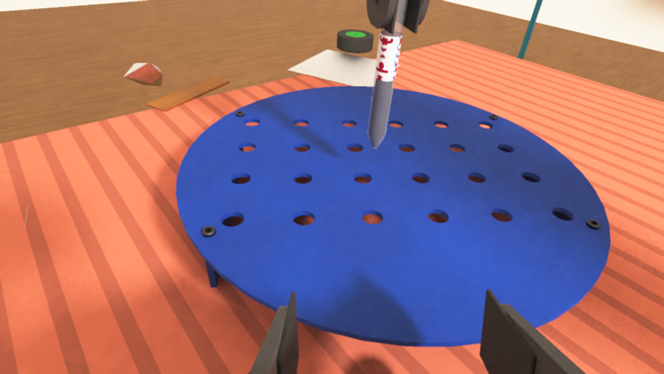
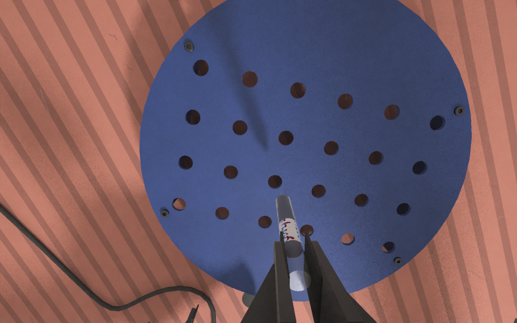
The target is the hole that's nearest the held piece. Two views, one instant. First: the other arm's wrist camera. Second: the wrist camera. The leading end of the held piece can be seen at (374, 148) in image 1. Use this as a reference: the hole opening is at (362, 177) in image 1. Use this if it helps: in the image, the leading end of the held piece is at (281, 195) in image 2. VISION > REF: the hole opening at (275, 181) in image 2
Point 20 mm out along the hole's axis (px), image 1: (366, 145)
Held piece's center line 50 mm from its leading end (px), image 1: (389, 48)
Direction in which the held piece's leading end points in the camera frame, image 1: [-0.07, 0.78, 0.62]
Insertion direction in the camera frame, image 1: [-0.06, 0.81, 0.59]
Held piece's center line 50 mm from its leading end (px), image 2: (290, 240)
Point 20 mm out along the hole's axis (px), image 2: (276, 192)
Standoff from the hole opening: 20 mm
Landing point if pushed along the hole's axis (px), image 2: (279, 185)
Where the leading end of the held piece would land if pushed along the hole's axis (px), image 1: (369, 179)

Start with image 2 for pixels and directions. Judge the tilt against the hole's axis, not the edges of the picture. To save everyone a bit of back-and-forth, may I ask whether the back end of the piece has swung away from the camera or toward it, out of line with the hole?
Away

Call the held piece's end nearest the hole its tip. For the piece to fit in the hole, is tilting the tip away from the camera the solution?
Yes

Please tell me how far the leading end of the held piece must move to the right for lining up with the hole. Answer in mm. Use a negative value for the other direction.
-3

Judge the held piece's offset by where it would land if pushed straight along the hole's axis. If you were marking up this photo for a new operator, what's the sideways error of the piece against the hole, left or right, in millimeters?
Right, 3 mm

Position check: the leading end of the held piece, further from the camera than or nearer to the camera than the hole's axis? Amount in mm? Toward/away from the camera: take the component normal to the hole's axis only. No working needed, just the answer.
Further, 3 mm
